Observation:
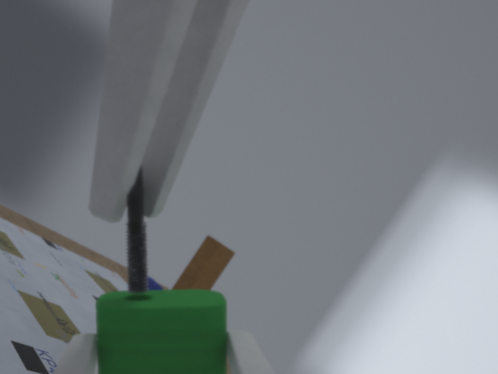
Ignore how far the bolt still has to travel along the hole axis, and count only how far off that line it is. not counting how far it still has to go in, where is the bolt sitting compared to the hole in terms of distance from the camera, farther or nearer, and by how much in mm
farther, 1.8 mm
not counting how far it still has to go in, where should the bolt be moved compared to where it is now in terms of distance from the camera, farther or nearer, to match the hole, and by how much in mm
nearer, 1.8 mm
